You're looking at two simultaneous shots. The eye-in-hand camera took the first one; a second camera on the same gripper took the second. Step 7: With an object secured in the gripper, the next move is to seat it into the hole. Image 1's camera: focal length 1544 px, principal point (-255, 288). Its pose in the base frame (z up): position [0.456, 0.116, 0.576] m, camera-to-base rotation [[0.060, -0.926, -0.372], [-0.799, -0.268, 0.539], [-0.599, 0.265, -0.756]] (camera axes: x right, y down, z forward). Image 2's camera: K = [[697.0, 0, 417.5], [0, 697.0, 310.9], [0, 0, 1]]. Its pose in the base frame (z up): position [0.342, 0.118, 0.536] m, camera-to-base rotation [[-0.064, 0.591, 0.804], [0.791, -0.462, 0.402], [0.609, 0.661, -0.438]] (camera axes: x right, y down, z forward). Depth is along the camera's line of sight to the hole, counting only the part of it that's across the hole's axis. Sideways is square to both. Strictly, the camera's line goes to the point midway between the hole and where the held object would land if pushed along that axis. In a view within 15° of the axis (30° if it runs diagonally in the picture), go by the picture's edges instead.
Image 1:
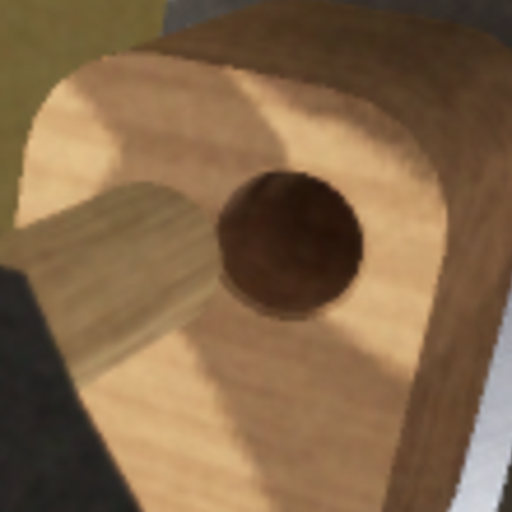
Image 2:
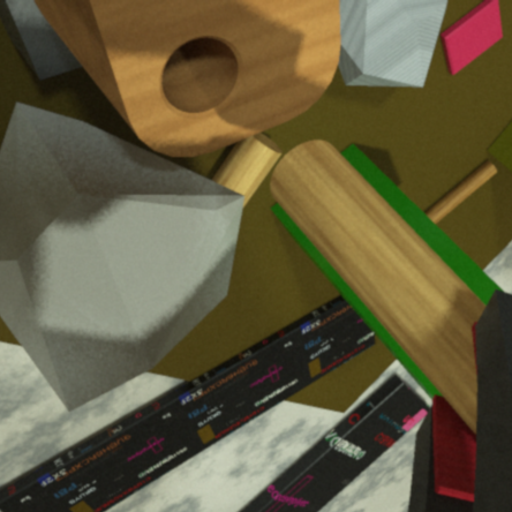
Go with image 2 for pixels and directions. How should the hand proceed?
Swing the object's rear end 2° towards the camera, pivoting on its tip. Move the object 1.6 mm left and 5.2 mm towards the camera. Then guide it straight in.
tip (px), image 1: (146, 256)
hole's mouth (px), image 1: (285, 243)
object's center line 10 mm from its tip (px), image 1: (90, 286)
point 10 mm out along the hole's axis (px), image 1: (245, 272)
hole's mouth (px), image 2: (203, 78)
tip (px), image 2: (304, 173)
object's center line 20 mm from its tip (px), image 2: (383, 260)
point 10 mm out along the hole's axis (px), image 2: (234, 112)
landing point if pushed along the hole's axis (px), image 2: (228, 92)
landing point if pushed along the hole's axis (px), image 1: (251, 191)
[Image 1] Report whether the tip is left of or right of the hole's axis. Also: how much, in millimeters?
3.5 mm left
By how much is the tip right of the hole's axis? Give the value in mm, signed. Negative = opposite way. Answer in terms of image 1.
-3.5
